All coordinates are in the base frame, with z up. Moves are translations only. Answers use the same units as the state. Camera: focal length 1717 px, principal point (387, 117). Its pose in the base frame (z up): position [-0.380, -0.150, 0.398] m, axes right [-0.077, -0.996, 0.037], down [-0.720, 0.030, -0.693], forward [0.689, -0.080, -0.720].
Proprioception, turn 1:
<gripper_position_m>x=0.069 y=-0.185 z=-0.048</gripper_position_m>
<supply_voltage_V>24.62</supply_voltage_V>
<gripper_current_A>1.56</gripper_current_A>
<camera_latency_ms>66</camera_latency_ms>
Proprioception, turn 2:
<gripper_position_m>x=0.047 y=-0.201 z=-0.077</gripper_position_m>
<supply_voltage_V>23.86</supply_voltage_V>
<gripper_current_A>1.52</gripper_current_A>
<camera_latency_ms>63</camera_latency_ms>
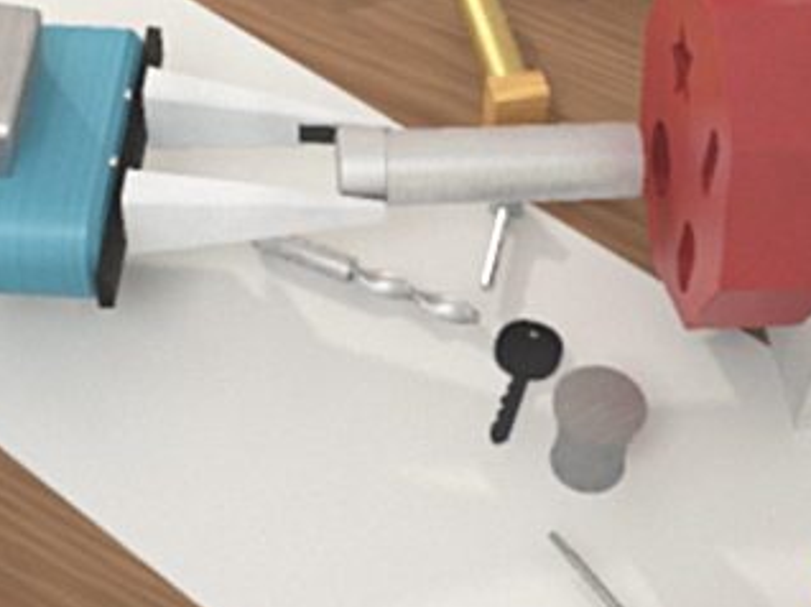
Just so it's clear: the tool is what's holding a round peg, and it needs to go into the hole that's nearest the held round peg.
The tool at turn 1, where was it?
x=0.069 y=-0.185 z=-0.048
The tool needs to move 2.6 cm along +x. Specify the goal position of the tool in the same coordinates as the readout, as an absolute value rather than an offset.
x=0.073 y=-0.201 z=-0.077
